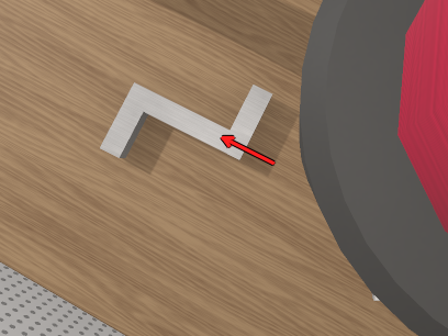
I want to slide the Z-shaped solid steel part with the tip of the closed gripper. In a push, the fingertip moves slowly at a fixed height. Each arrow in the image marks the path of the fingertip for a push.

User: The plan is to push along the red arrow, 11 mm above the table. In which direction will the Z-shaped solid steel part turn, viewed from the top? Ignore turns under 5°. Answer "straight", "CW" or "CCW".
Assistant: straight

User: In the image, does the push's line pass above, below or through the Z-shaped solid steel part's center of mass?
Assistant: Through it

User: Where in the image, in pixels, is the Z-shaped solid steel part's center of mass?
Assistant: (188, 122)

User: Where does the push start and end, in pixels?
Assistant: From (273, 162) to (223, 137)
